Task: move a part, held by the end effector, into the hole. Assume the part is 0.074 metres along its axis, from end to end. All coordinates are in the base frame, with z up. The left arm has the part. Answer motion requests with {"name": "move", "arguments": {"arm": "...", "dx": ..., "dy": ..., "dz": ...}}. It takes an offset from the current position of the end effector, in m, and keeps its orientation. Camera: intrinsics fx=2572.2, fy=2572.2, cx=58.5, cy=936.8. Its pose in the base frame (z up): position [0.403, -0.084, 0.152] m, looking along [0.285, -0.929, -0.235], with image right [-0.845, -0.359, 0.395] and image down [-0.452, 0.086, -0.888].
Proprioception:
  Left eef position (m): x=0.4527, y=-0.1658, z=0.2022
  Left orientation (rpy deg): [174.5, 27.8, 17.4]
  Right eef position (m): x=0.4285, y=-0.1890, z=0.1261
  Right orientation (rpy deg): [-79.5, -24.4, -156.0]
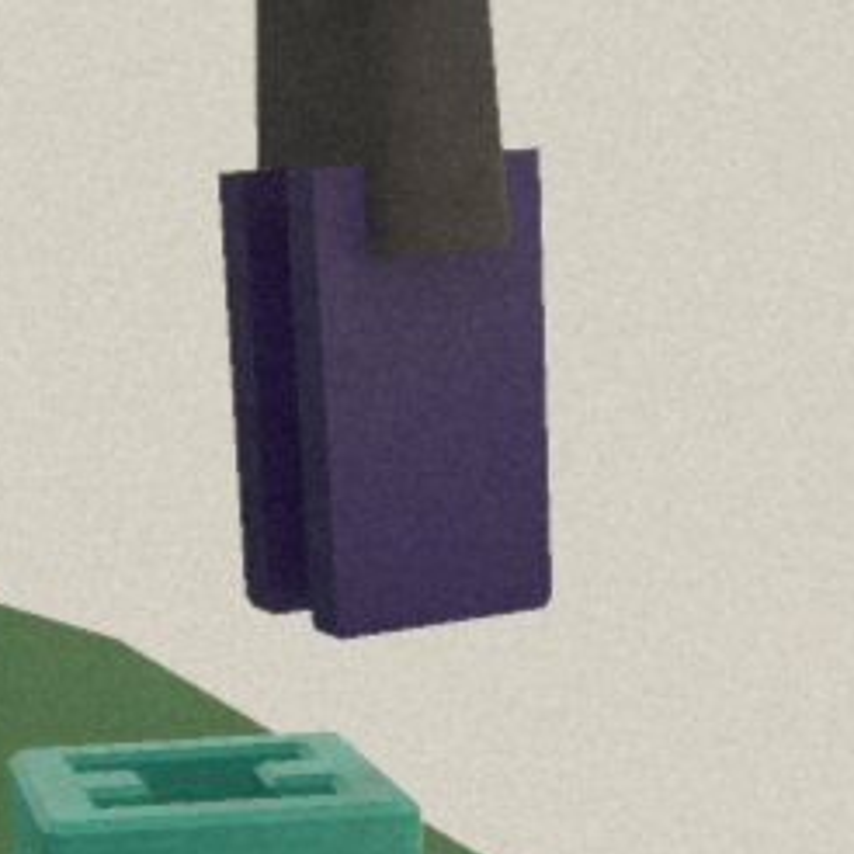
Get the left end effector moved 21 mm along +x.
{"name": "move", "arguments": {"arm": "left", "dx": 0.0210, "dy": 0.0000, "dz": 0.0000}}
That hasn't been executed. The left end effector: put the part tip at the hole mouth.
{"name": "move", "arguments": {"arm": "left", "dx": 0.0040, "dy": 0.0005, "dz": -0.0088}}
